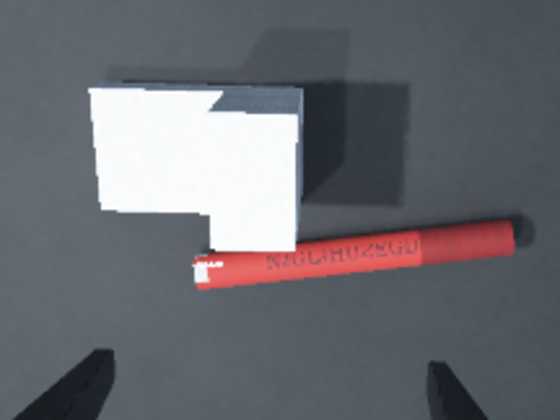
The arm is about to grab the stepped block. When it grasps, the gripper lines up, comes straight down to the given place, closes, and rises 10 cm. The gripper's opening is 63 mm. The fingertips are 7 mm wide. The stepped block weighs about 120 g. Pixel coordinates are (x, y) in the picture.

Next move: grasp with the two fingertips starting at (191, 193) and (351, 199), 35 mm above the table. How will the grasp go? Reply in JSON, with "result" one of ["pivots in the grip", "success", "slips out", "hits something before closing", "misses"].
{"result": "success"}
